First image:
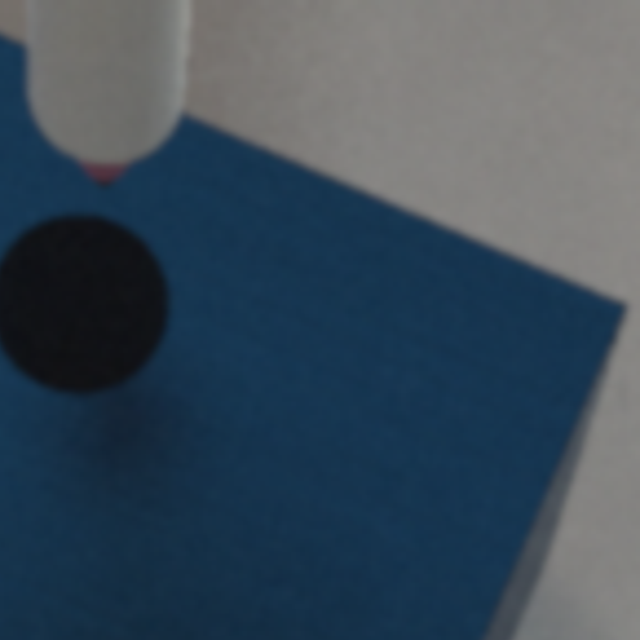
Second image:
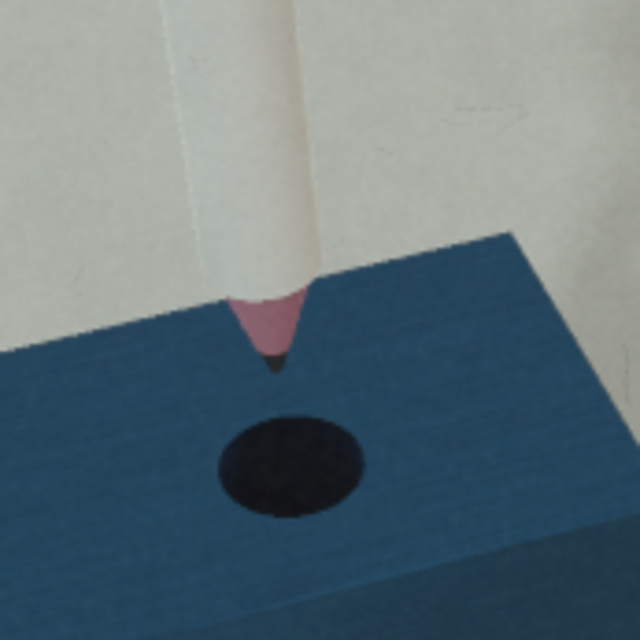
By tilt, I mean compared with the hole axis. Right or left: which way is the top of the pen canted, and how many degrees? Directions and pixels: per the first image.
Right, 2 degrees

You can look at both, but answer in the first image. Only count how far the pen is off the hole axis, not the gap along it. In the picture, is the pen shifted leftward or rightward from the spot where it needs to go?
It's shifted rightward.

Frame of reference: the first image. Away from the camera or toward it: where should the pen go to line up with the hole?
Toward it
